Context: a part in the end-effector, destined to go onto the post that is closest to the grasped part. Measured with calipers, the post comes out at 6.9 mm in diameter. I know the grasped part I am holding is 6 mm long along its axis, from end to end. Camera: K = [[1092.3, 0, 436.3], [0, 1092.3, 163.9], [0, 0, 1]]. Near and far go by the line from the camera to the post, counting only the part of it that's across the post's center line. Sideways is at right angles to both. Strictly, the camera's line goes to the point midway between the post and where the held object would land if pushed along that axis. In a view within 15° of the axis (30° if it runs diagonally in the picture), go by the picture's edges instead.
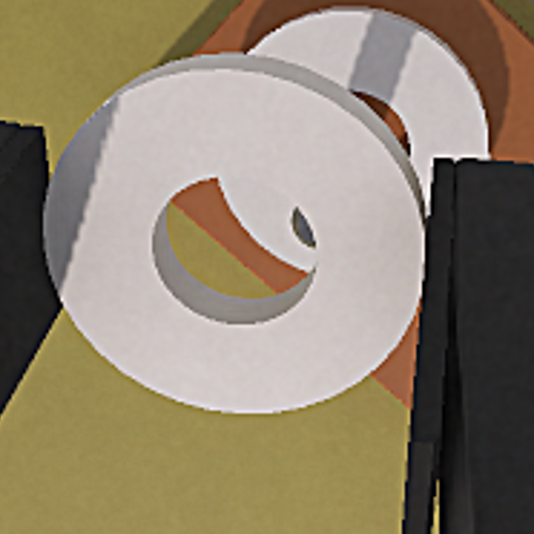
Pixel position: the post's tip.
[319, 224]
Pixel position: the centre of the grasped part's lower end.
[245, 228]
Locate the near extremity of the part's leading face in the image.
[323, 74]
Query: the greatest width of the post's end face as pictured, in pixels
44
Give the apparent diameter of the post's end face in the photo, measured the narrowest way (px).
41
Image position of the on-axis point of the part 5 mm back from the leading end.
[236, 249]
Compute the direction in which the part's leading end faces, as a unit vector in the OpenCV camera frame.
[0.03, -0.38, 0.92]
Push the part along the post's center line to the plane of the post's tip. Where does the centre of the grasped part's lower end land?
[253, 214]
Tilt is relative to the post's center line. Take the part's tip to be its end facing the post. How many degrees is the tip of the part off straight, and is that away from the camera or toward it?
7°, toward the camera
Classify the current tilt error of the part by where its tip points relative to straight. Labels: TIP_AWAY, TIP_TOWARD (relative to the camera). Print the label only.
TIP_TOWARD
